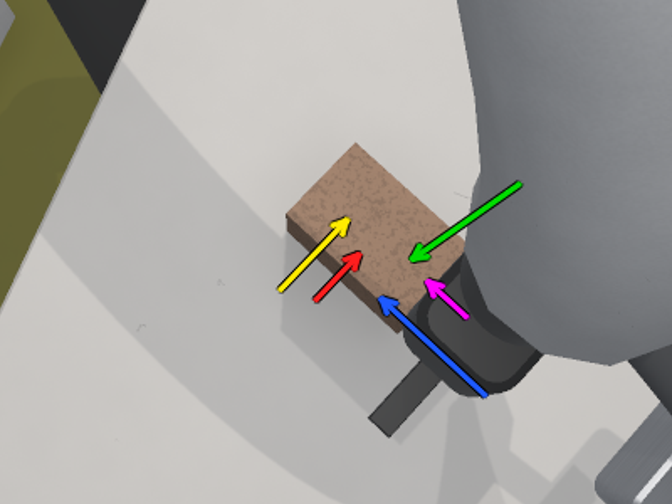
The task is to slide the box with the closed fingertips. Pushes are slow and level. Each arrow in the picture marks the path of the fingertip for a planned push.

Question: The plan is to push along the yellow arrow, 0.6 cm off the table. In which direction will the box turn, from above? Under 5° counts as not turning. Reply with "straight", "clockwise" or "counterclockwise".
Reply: clockwise
